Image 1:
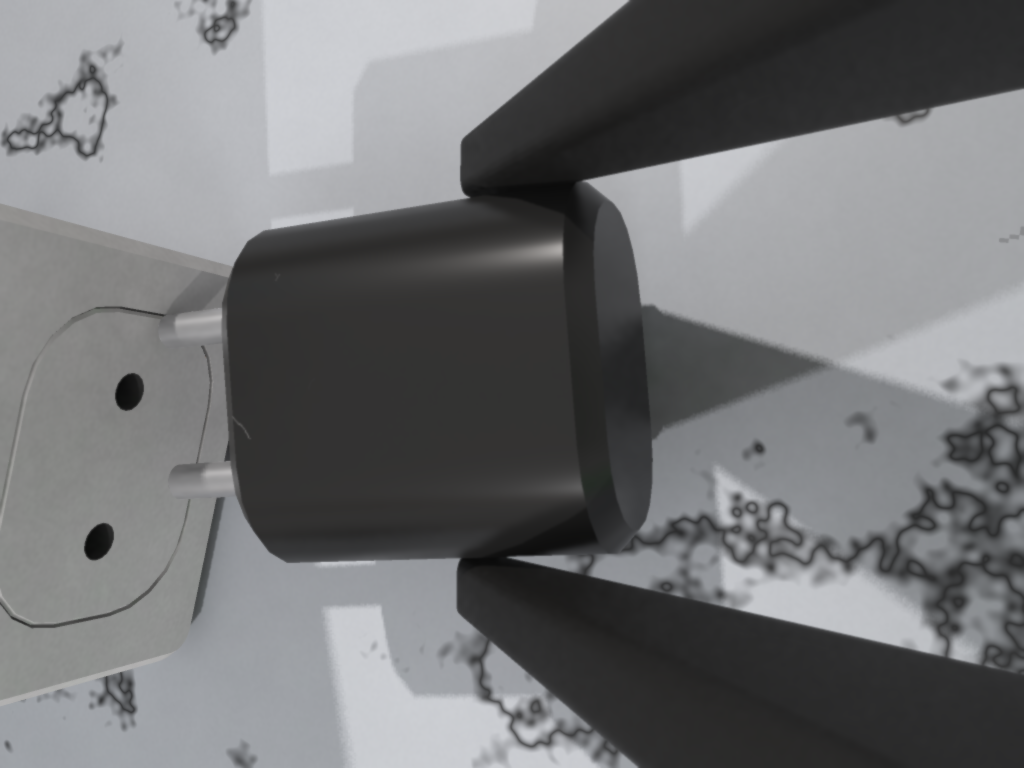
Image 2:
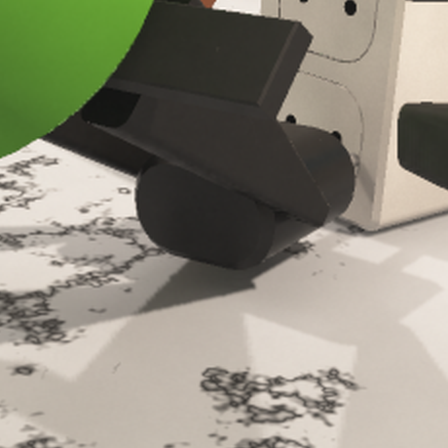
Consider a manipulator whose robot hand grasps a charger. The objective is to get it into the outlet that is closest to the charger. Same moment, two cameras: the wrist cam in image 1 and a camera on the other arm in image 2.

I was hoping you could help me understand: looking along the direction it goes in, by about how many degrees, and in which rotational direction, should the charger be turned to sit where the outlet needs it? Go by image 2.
3° clockwise
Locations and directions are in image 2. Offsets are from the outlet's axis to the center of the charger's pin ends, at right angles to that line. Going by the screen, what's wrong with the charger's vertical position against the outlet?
It's low
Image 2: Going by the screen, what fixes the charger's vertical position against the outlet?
Bring it higher
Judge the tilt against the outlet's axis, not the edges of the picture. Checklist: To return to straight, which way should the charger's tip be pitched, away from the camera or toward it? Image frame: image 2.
The tip should be pitched 15° toward the camera.
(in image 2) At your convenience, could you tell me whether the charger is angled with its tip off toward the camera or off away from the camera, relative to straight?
Away
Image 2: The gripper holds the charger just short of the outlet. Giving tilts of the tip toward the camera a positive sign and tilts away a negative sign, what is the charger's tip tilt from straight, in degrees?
-15°
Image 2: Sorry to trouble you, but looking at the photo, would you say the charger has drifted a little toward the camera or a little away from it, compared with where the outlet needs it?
toward
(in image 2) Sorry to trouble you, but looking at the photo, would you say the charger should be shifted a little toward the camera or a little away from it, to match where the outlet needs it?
away
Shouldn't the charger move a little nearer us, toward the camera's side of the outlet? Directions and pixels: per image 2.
No
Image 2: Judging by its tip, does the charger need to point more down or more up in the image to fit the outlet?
down
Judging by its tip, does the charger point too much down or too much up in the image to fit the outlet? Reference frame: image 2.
up
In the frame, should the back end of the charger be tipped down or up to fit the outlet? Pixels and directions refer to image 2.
up
